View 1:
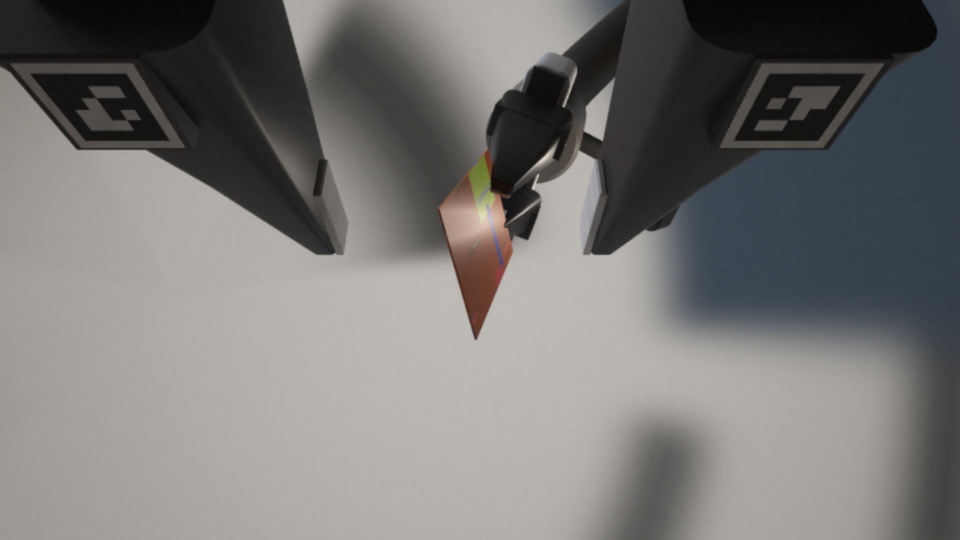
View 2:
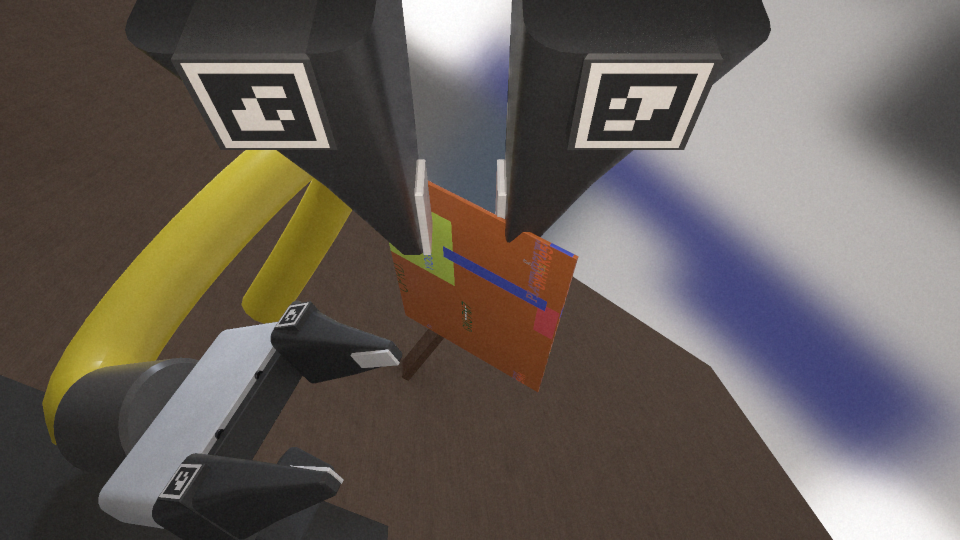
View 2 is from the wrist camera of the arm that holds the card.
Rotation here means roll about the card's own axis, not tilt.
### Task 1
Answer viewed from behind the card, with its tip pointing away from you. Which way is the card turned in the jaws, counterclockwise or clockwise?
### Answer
clockwise
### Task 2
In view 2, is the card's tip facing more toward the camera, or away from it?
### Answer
away
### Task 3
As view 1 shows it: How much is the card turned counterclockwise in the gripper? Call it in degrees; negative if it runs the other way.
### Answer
32
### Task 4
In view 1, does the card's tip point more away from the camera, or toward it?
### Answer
toward
